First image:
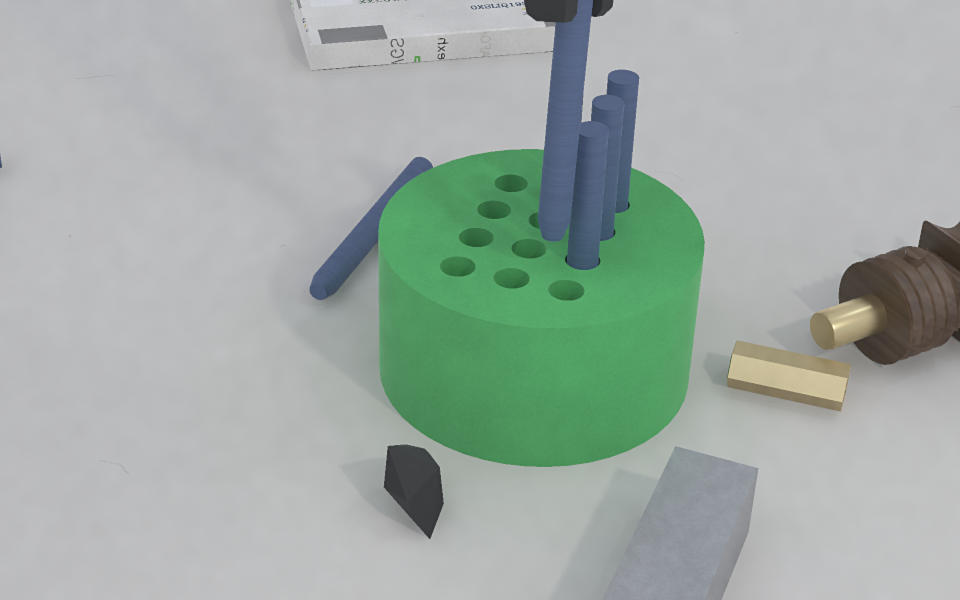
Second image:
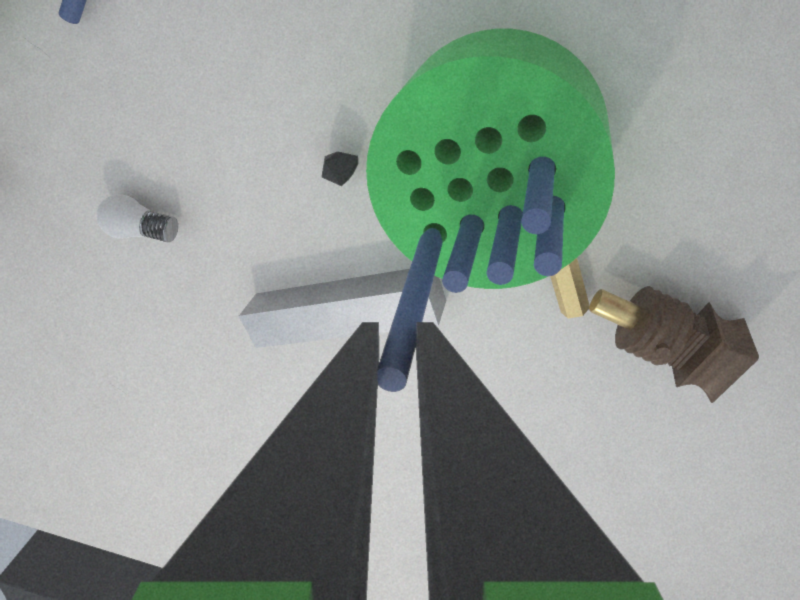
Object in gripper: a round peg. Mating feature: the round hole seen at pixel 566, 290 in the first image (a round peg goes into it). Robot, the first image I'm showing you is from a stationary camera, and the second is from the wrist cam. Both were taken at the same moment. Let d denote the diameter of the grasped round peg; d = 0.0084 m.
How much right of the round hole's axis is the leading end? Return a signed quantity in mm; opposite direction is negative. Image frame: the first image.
-4.5
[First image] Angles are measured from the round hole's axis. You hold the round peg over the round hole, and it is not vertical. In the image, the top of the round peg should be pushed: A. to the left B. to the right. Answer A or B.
A
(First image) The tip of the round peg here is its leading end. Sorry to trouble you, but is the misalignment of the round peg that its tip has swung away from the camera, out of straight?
No
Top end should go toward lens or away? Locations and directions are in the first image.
toward
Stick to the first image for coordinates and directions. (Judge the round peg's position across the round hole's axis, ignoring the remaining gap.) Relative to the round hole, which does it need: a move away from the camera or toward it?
toward
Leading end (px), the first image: [552, 236]
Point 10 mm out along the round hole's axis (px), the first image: [568, 258]
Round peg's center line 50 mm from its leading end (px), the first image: [569, 60]
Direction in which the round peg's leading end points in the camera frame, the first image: [-0.06, 0.84, 0.54]
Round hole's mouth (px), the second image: [434, 233]
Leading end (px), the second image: [432, 235]
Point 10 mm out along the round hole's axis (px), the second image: [429, 246]
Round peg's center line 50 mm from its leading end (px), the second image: [409, 315]
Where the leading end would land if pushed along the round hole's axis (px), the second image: [439, 218]
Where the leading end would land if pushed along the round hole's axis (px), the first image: [549, 278]
